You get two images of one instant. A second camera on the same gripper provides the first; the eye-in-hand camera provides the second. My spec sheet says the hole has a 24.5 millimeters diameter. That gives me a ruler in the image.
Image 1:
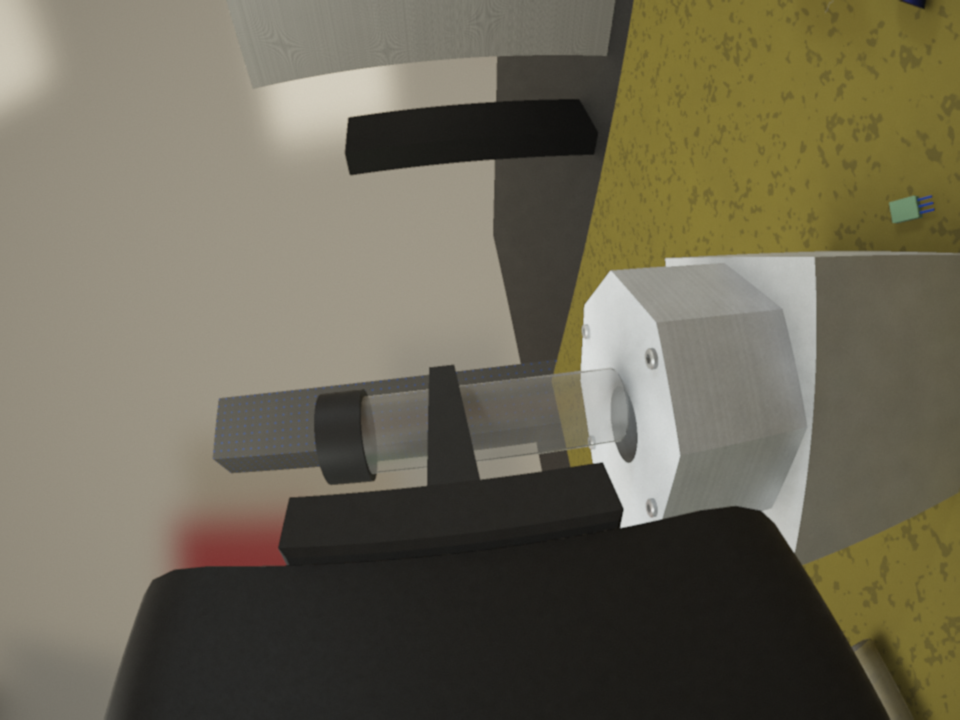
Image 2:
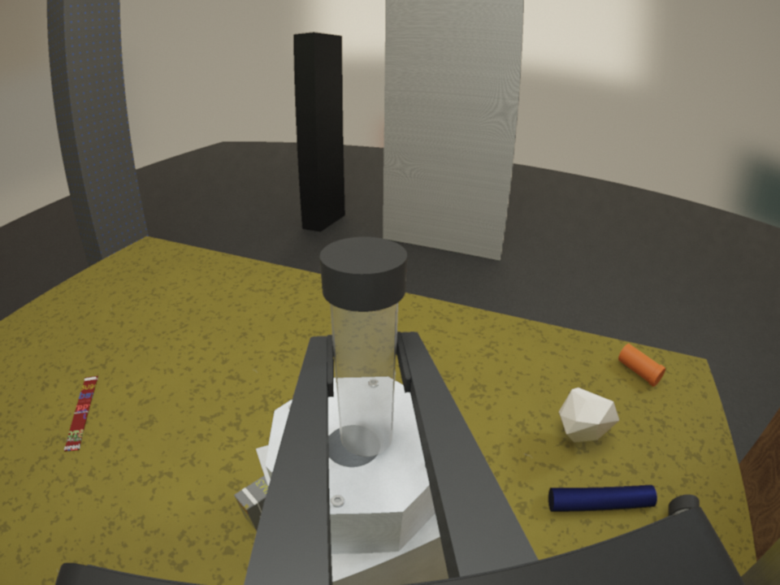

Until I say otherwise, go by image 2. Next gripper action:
Move the held sample tube 6.4 mm left and 2.8 mm towards the camera. Then guide it straight in.

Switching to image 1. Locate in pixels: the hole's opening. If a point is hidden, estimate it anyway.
(623, 424)

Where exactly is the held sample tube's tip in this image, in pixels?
(617, 404)

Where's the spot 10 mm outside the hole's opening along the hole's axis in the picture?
(593, 429)

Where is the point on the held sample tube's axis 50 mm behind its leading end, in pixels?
(455, 425)

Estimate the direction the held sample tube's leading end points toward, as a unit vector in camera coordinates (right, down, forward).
[0.99, -0.12, 0.05]

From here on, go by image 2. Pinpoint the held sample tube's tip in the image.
(366, 437)

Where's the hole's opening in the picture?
(352, 445)

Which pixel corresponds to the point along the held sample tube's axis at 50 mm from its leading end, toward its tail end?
(364, 350)

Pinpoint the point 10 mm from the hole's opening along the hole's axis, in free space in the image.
(351, 431)

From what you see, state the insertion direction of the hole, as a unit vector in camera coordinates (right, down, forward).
[-0.01, 0.87, 0.50]

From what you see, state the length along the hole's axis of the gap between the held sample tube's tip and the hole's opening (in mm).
1.8 mm

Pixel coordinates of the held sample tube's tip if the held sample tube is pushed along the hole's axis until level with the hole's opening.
(366, 440)

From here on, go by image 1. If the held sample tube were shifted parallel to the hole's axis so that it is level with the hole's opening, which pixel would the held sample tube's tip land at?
(622, 403)
